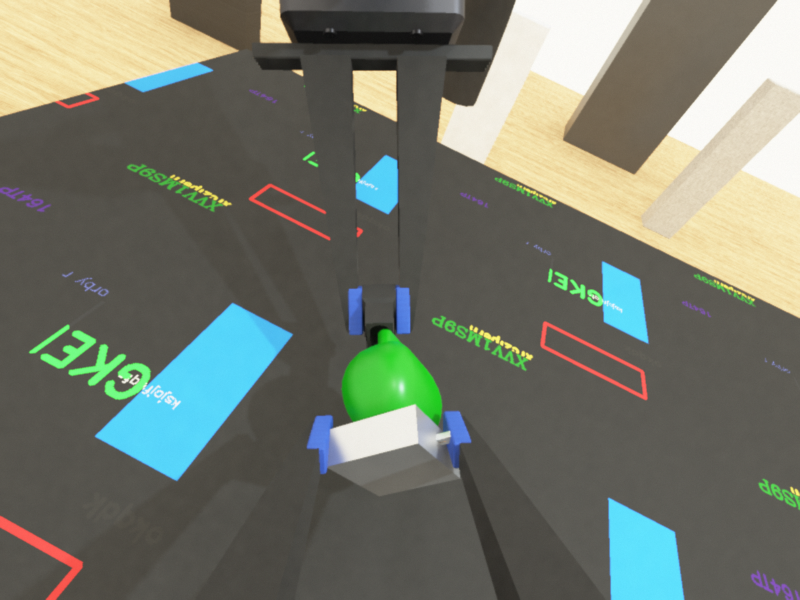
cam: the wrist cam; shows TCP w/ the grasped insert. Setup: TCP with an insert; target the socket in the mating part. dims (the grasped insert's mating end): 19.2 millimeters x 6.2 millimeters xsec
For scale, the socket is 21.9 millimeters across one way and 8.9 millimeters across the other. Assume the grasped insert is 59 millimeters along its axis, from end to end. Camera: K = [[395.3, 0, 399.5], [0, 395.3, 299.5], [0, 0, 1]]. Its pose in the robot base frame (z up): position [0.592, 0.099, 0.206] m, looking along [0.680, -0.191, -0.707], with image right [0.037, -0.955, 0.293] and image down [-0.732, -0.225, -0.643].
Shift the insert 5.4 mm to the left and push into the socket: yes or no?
No. Turn the insert 29 degrees clockwise, as seen from its tail end. Then make that move, and slide it straight in.
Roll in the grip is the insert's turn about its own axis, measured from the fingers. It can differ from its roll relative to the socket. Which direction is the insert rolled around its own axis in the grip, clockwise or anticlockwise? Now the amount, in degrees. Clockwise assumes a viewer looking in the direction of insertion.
Anticlockwise, 29 degrees
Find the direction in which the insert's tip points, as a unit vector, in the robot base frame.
[1.00, 0.07, -0.03]
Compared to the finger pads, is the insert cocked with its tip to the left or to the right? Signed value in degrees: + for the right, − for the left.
0
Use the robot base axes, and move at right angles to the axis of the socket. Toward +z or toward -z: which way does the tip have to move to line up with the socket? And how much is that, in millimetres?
-z, 1.4 mm
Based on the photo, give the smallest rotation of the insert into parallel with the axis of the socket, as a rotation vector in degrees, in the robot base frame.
[0, 0, 1]
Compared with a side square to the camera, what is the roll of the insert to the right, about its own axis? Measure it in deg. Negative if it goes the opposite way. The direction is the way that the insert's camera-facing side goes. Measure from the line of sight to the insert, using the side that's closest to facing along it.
-27
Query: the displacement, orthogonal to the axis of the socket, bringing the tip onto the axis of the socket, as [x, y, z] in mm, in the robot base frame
[-0.5, 5.2, -1.4]
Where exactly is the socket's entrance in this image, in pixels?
(379, 340)
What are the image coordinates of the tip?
(391, 340)
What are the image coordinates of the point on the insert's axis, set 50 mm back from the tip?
(395, 448)
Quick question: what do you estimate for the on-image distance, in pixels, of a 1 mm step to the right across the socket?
2.2
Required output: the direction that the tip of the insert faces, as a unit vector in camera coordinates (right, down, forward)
[-0.04, -0.72, 0.69]
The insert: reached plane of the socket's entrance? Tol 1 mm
Yes
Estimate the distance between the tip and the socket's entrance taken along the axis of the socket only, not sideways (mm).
0.2 mm
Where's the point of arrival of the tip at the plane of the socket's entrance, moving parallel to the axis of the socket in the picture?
(391, 340)
